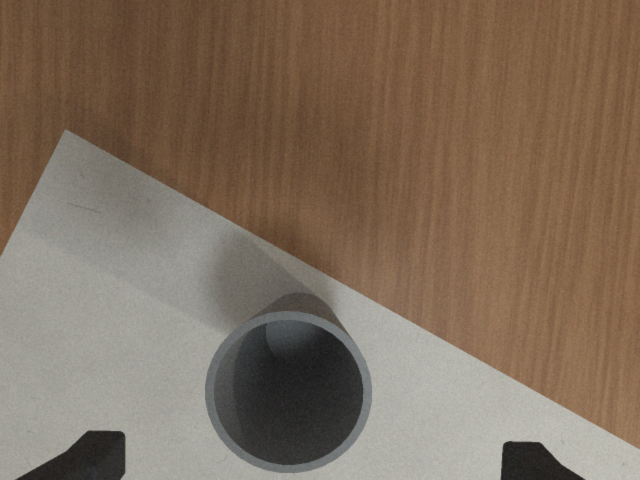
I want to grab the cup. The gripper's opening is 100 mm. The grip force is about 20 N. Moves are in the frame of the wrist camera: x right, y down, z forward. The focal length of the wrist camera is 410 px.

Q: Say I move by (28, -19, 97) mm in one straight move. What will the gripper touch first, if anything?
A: The cup
